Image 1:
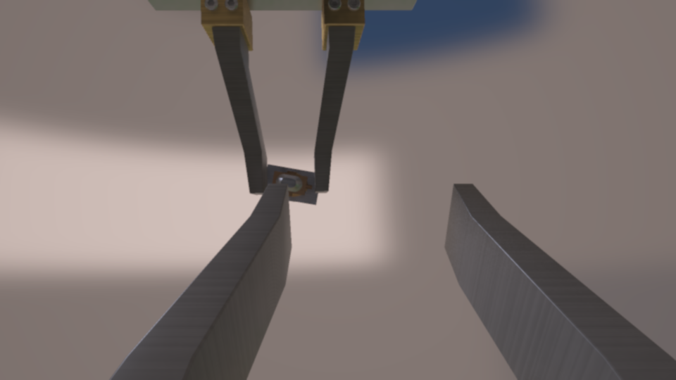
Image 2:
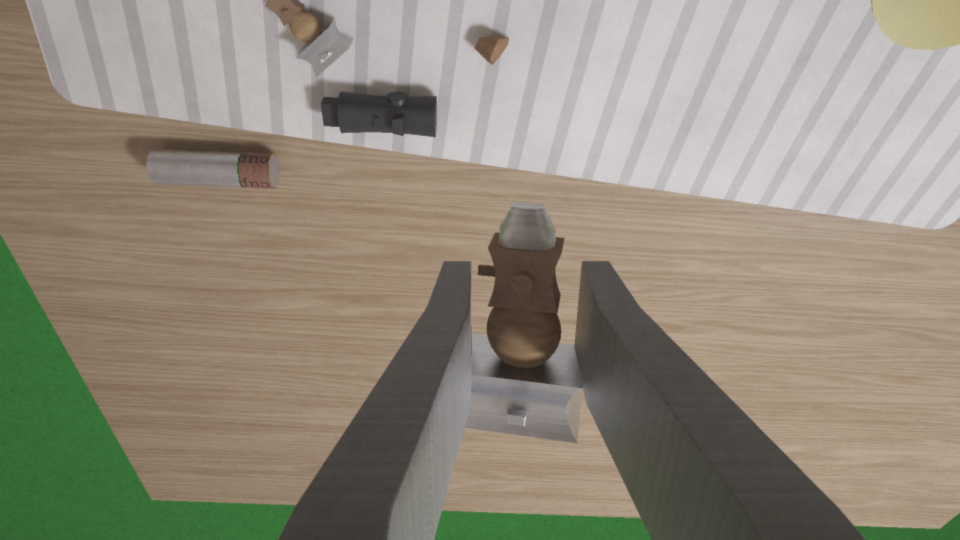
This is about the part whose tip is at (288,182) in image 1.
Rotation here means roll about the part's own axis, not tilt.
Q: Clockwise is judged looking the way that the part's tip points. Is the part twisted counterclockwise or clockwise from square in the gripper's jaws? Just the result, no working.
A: counterclockwise
